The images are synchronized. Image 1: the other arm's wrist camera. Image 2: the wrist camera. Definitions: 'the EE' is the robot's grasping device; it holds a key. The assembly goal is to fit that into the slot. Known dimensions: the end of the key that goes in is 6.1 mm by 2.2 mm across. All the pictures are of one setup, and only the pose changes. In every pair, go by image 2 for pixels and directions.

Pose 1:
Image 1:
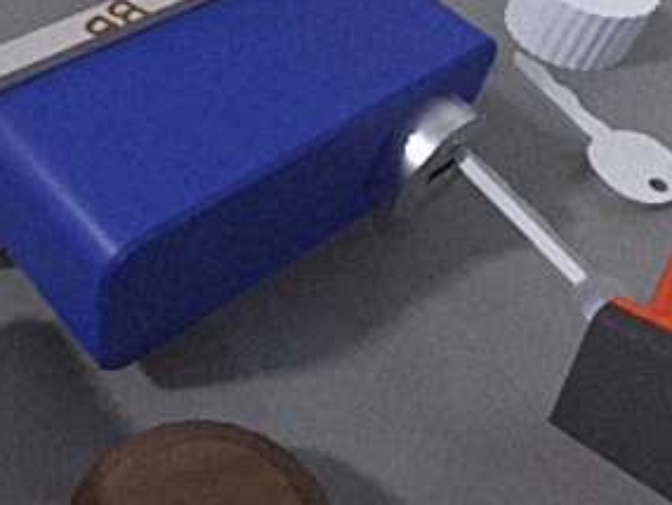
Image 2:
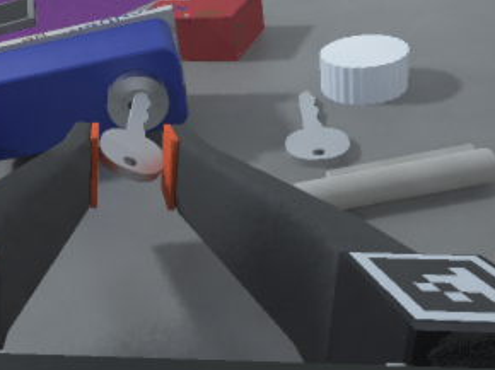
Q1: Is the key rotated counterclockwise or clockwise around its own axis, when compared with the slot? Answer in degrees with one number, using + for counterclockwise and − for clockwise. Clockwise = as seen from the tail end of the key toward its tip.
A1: -32
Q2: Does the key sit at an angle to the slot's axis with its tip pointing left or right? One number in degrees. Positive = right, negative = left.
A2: 9
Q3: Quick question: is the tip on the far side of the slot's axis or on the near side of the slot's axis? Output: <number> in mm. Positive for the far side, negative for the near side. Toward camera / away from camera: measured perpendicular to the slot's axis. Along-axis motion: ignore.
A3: -3
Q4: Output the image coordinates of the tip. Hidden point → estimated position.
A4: (143, 95)
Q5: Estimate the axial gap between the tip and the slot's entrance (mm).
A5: 0

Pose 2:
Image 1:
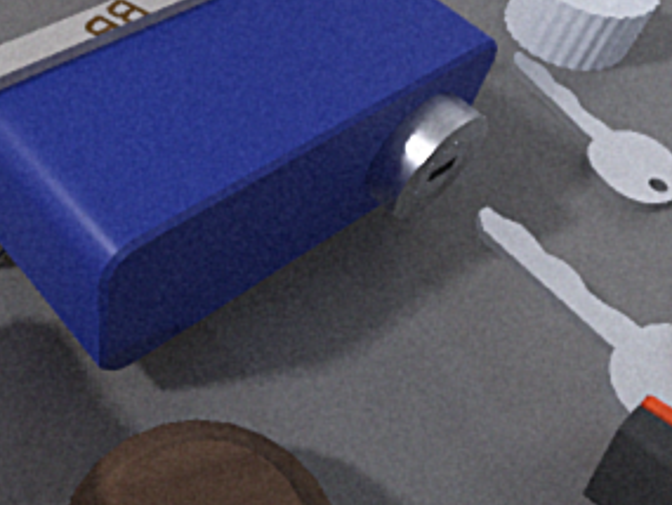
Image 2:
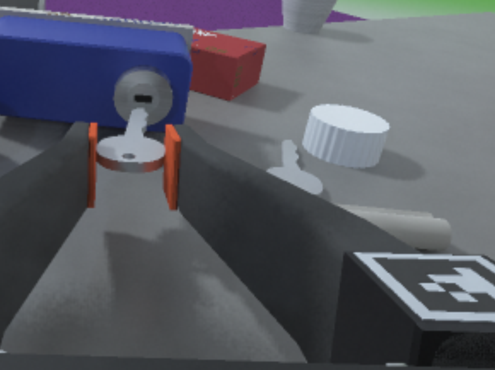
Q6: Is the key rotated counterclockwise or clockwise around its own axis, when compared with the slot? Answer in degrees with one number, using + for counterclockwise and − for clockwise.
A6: 4
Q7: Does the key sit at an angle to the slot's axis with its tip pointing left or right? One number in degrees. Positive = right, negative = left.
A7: 5
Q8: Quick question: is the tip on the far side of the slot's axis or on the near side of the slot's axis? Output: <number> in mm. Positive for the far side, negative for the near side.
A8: 1
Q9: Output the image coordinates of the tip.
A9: (141, 111)
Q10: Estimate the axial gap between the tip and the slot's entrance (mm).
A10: 10

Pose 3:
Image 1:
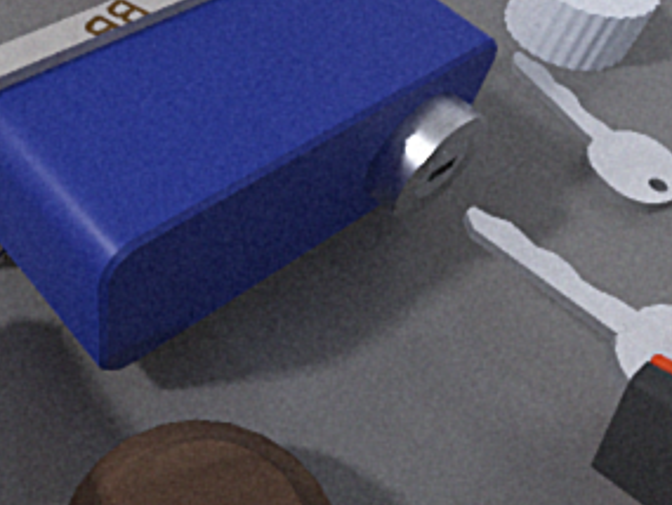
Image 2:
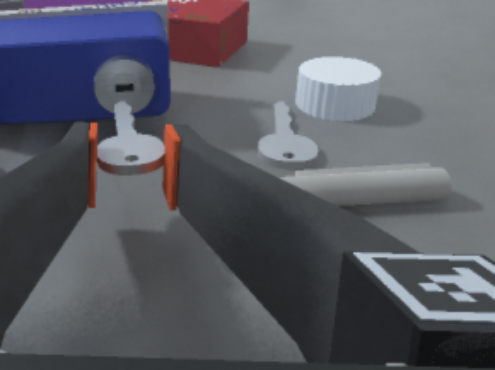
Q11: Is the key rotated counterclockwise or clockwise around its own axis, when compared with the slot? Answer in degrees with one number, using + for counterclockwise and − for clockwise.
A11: 1
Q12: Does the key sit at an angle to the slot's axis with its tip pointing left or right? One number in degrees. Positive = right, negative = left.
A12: -3
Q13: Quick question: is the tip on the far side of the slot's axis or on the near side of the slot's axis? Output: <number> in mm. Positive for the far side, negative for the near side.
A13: 3
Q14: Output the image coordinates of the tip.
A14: (122, 104)
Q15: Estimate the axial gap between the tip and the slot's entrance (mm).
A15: 8
